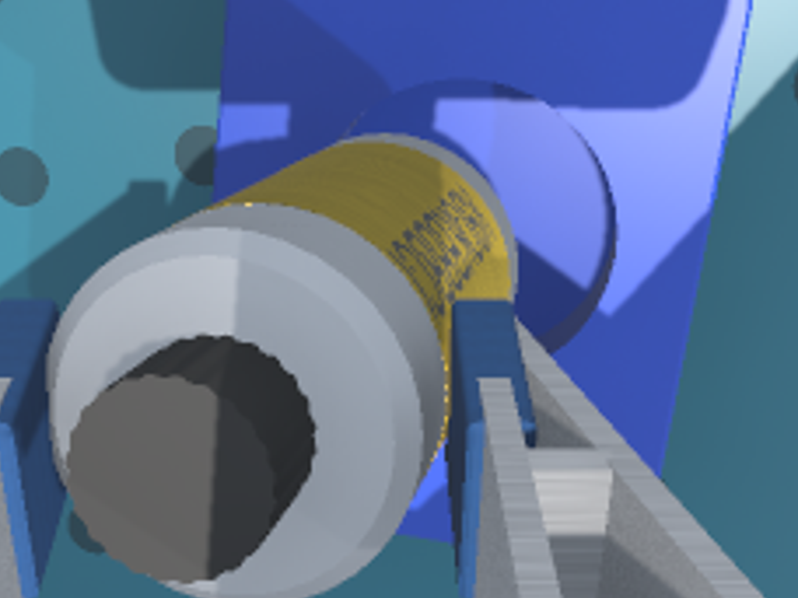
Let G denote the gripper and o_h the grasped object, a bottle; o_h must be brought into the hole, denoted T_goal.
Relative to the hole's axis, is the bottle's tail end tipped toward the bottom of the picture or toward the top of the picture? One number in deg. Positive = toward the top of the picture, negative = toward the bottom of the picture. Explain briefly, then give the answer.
Leading end at x=390, y=262
50 mm back along its center line: x=284, y=366
If it were straight, that would be at x=317, y=383
The difference has a component of 15.1 px toward the top of the picture
At about 9.49 px/mm, that's 15.1 / 9.49 = 1.6 mm
Its tail end leans asin(1.6 / 50) = 2° that way, so its leading end points toward the bottom of the picture
Final answer: +2
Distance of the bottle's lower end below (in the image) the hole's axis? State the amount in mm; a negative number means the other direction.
+2.2
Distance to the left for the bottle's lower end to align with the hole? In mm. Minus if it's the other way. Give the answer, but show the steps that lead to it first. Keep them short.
Leading end at x=390, y=262, hole at x=460, y=235
Gap along the axis ≈ 8.3 mm
Pushed straight in, it lands at x=398, y=247
Its miss has a component of 60.9 px to the left
Scale that way ≈ 7.16 px/mm
Offset = 60.9 / 7.16 = 8.5 mm
Final answer: -8.5
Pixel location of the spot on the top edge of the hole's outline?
x=464, y=78
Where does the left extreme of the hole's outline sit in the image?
x=309, y=229
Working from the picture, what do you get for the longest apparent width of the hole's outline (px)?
309
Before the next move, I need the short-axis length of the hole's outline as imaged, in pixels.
299
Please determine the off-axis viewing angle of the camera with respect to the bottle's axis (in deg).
17
